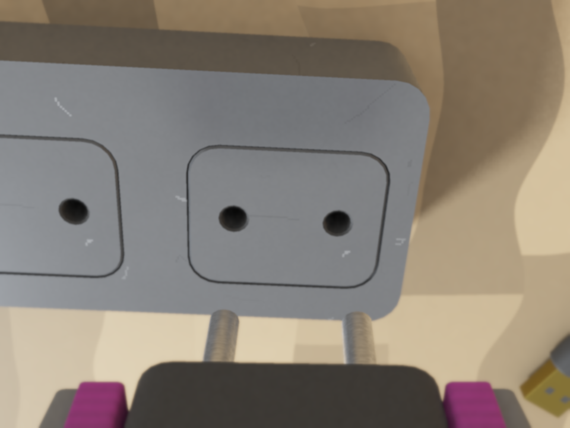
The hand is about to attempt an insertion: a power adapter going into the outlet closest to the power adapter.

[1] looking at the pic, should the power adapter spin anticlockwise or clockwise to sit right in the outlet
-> clockwise
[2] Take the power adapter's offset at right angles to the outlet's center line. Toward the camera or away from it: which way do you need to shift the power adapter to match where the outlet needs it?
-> Away
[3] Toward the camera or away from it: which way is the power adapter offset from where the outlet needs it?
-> Toward
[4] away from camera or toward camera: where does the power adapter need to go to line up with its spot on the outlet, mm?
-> away from camera, 0.9 mm
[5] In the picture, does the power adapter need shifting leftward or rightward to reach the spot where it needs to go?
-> It needs shifting leftward.
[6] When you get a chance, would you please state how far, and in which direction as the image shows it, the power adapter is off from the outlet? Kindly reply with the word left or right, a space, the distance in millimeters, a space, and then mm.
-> right 0.6 mm
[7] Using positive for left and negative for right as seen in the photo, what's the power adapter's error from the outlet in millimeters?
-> -0.6 mm
